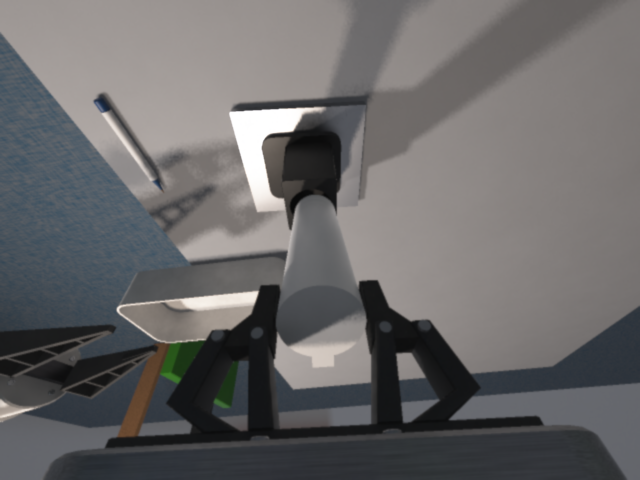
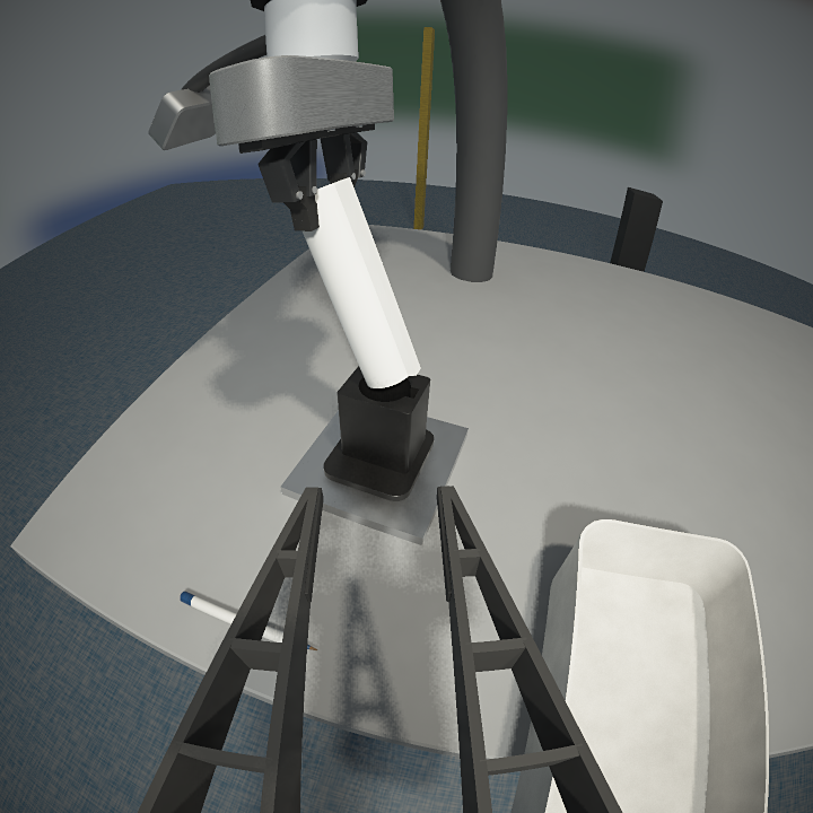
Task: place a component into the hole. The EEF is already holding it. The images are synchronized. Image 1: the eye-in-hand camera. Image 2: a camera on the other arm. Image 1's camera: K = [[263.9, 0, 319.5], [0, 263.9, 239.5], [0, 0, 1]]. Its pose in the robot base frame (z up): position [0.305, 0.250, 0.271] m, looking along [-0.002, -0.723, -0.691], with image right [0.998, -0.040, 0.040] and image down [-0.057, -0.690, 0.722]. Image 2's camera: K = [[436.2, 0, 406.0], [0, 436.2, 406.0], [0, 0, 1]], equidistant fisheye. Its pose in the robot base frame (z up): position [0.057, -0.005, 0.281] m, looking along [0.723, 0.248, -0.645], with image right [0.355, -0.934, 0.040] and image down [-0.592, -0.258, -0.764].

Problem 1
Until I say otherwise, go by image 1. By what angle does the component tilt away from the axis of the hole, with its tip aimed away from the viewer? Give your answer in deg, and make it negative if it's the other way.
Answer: 23
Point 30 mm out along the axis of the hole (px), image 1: [311, 229]

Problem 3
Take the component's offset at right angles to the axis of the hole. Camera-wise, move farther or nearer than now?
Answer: Nearer

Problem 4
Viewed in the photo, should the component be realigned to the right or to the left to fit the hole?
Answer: Left
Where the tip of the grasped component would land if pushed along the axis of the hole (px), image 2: [389, 383]
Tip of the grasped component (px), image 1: [315, 214]
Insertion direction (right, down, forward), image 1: [-0.04, -0.72, 0.69]
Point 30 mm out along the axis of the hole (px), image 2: [385, 352]
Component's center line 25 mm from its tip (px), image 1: [315, 224]

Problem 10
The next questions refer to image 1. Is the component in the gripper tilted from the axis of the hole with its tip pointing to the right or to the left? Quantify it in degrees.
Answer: 0°
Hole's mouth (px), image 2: [384, 385]
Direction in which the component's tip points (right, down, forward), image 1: [-0.03, -0.40, 0.92]
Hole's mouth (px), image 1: [311, 206]
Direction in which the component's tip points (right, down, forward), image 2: [0.32, 0.81, 0.49]
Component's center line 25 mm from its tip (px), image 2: [378, 345]
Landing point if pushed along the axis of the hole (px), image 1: [314, 208]
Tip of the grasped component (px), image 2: [389, 374]
